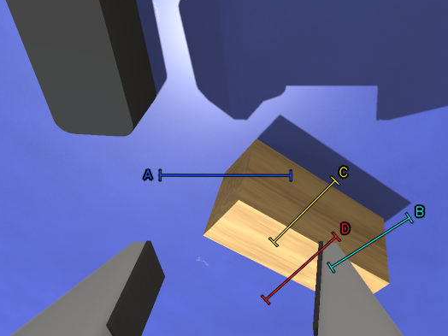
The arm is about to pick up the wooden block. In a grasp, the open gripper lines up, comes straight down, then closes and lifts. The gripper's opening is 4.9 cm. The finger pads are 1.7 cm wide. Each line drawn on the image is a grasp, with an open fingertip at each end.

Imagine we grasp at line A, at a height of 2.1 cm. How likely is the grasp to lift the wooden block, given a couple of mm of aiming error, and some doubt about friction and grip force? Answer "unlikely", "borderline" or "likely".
unlikely
